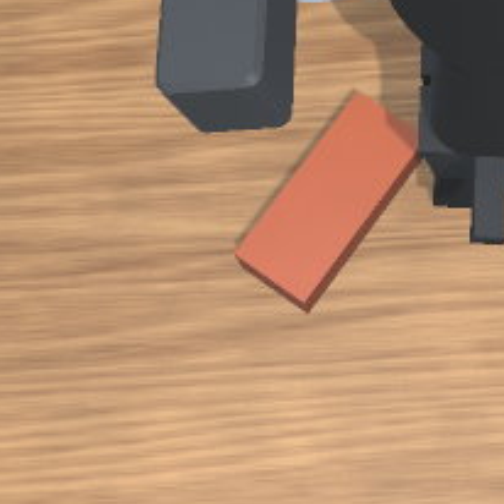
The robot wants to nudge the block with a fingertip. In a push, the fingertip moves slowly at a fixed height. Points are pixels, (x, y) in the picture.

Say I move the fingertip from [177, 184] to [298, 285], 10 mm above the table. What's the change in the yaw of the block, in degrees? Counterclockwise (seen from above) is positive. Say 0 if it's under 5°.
39
